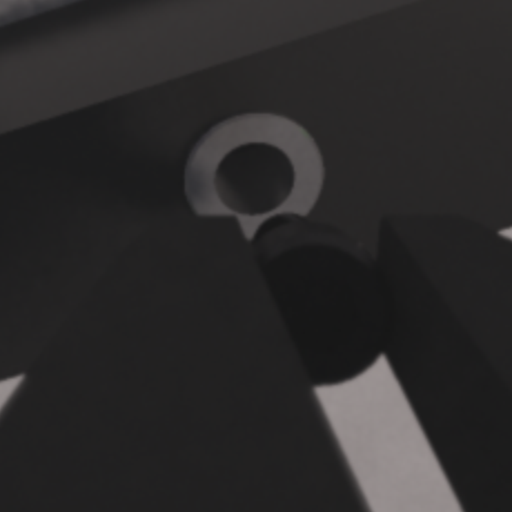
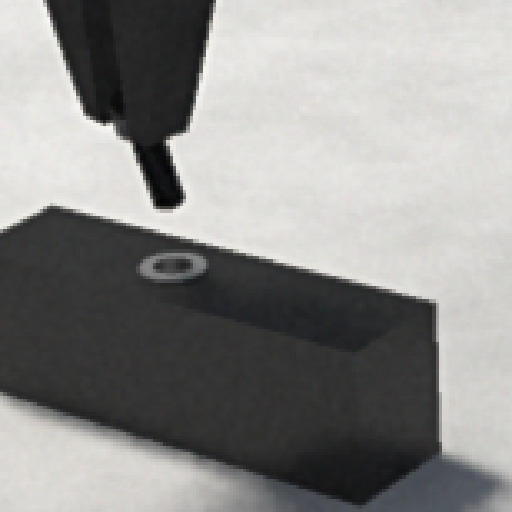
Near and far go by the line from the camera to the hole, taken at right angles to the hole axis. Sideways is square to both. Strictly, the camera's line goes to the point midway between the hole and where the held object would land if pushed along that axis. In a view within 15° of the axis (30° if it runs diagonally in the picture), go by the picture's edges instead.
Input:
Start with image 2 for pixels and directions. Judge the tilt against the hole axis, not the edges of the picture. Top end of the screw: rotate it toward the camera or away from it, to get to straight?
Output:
Away

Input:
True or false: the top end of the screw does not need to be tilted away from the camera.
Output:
False

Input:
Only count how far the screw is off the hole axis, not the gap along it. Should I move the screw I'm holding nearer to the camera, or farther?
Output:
I should move it nearer.

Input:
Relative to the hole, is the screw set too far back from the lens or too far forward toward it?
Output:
Too far back from the lens, 1 mm.

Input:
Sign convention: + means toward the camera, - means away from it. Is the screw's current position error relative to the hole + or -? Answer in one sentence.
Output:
The error is -.

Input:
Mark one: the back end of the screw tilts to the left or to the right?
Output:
left

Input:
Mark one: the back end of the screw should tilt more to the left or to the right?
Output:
right

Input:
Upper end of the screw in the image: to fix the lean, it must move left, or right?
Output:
right
